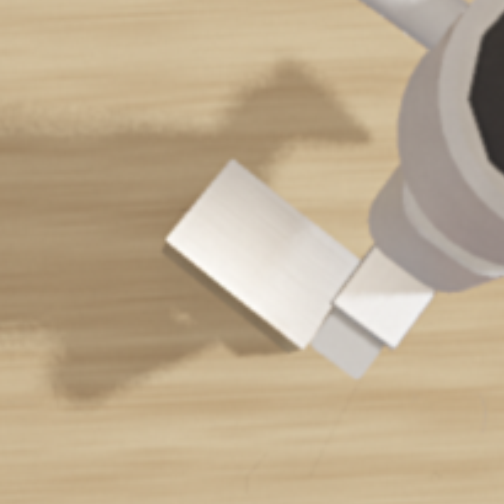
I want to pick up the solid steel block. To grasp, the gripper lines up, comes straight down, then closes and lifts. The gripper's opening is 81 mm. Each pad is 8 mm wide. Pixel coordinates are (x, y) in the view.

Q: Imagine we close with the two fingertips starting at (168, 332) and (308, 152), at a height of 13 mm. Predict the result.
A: It's held firmly, and lifts cleanly.
